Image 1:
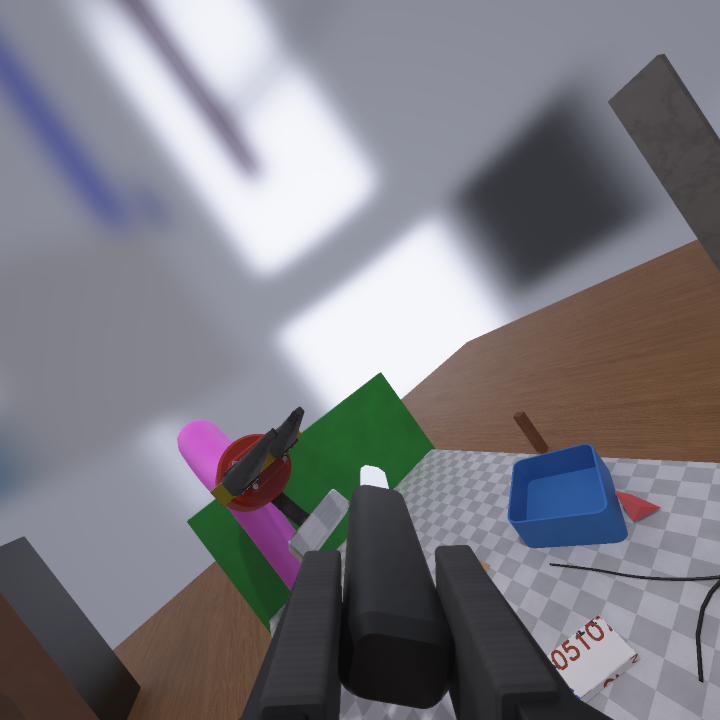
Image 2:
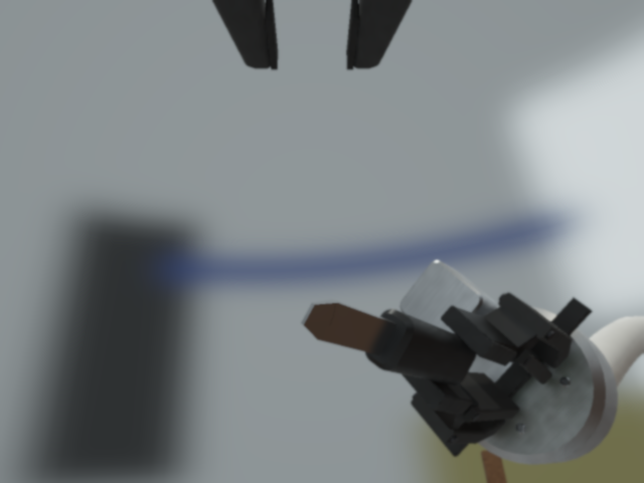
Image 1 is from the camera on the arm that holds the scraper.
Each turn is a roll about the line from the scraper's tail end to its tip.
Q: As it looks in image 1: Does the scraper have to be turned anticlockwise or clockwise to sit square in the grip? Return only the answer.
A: anticlockwise
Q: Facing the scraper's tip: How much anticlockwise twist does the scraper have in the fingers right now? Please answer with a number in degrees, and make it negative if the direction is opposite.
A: 13
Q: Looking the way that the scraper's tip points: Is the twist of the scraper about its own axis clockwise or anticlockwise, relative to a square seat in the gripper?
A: clockwise
